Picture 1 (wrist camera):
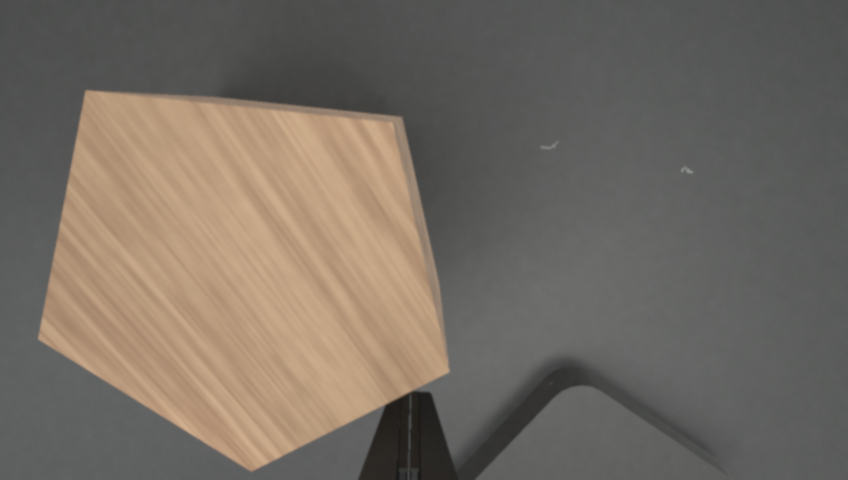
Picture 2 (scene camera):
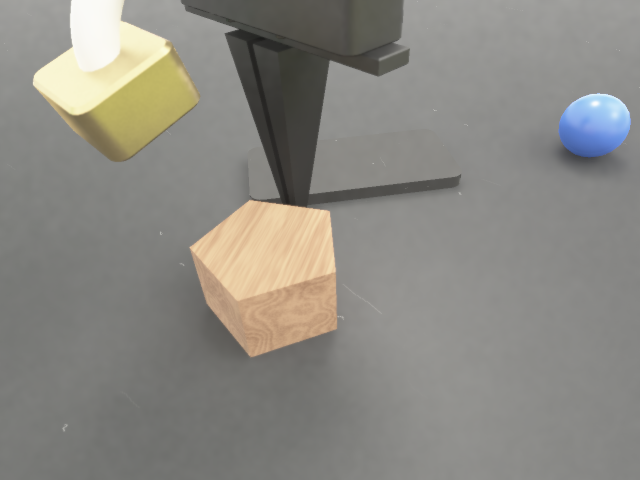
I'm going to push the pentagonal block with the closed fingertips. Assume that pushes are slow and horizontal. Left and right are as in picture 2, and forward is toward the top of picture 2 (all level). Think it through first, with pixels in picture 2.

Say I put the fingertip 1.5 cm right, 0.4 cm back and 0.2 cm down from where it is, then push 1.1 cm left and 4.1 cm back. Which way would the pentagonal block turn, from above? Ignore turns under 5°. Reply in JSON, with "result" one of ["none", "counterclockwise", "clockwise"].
Center of mass: (273, 272)
Path: (323, 225) to (300, 278)
Looking along the push, its line passes 1.3 cm left of the center of mass.
Pushing on the left turns it clockwise.
Answer: {"result": "clockwise"}
